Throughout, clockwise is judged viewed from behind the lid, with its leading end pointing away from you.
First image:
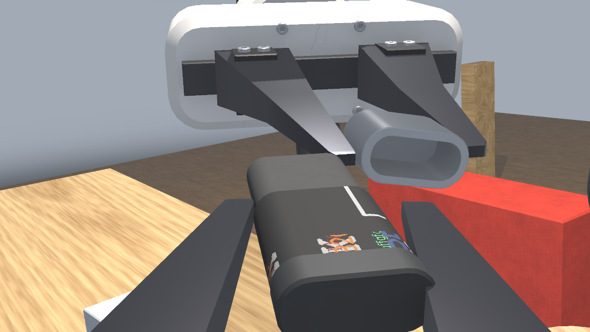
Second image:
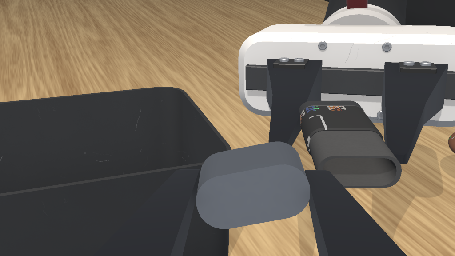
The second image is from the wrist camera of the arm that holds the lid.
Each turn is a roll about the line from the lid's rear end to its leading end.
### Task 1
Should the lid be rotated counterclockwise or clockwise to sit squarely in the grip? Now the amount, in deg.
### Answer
11° clockwise
